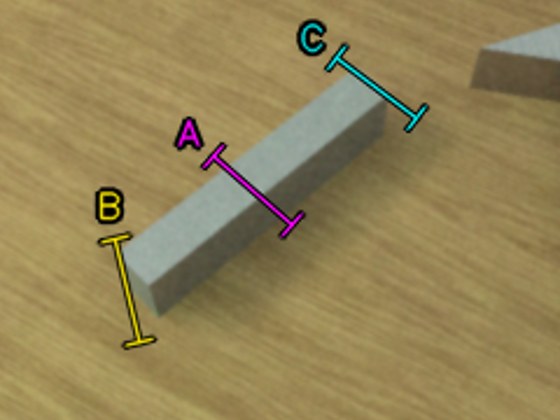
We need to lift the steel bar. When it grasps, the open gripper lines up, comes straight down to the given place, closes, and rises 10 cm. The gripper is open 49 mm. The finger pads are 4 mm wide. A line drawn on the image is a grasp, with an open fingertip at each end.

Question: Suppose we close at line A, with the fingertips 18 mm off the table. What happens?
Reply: It's held firmly, and lifts cleanly.
